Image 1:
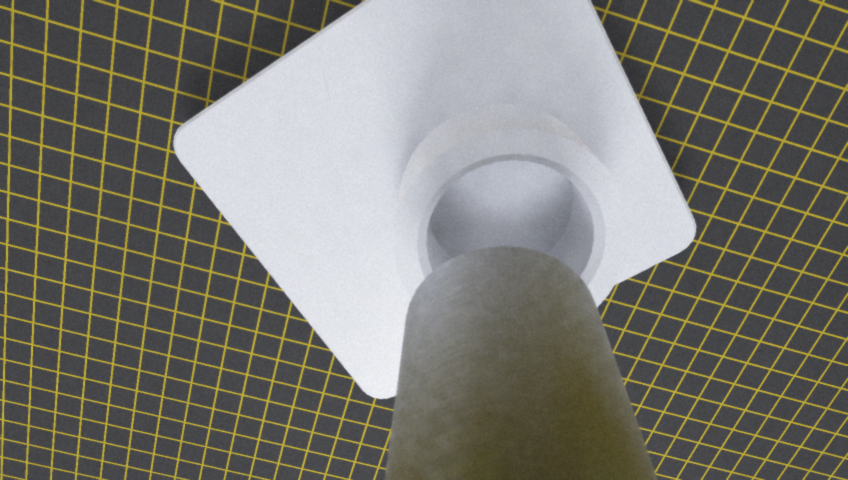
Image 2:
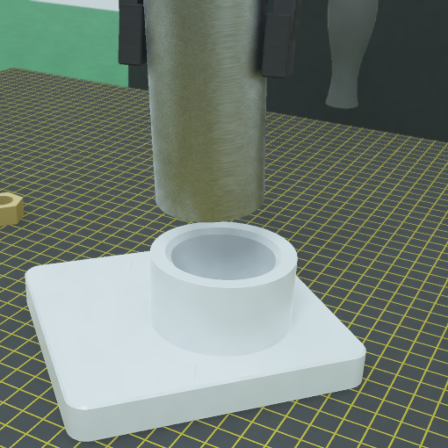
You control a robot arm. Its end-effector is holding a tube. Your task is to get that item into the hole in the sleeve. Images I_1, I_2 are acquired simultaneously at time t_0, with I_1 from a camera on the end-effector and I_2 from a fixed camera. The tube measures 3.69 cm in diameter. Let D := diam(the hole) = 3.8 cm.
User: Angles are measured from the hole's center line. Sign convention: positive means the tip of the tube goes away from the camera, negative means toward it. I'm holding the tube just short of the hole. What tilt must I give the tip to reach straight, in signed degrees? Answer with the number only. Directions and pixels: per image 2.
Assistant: -5

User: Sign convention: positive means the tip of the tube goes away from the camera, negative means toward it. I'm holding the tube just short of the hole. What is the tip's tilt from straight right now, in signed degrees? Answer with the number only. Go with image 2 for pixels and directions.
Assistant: 5

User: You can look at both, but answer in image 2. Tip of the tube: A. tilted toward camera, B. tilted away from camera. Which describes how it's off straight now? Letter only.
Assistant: B

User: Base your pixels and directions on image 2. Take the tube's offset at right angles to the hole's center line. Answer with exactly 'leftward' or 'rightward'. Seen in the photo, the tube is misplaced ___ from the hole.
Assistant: leftward

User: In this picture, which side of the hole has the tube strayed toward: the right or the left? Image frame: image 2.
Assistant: It has strayed toward the left.

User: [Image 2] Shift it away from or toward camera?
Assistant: Away

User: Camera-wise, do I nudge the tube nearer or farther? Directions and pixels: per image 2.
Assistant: farther

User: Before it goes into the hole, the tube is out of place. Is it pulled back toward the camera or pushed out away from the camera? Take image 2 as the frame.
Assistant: Pulled back

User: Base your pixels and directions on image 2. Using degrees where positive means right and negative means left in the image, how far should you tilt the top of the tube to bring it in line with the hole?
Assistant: 3°

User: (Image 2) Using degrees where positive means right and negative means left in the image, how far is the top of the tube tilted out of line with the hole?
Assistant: -3°

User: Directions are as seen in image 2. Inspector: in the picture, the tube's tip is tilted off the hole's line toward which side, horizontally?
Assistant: Right
